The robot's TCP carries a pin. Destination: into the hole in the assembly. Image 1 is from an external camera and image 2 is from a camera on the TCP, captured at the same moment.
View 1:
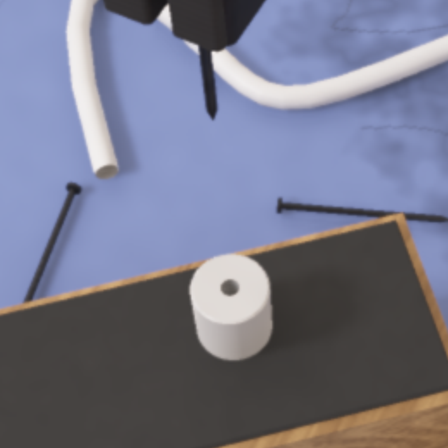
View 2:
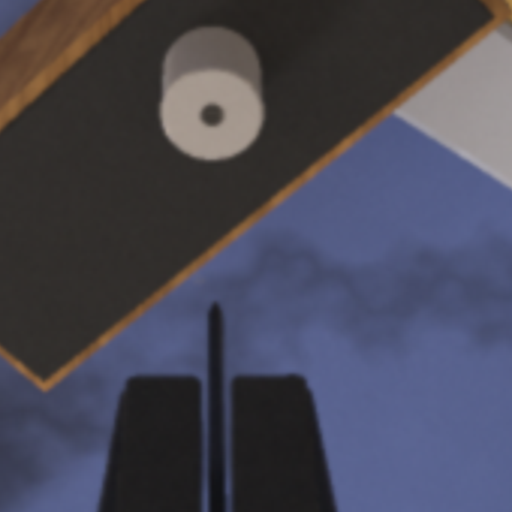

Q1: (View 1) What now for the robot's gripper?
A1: It's lined up and straight, so guide it straight in.
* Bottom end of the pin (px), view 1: (213, 119)
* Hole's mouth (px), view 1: (229, 287)
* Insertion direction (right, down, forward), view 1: [0.07, 0.50, 0.86]
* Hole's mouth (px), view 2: (212, 115)
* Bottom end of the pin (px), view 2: (215, 301)
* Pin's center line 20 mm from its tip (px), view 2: (216, 408)
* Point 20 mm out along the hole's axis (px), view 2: (213, 181)
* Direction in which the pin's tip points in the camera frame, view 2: [0.01, -0.51, 0.86]
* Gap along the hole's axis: 49.9 mm
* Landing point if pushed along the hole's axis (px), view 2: (212, 111)
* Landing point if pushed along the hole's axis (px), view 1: (231, 284)
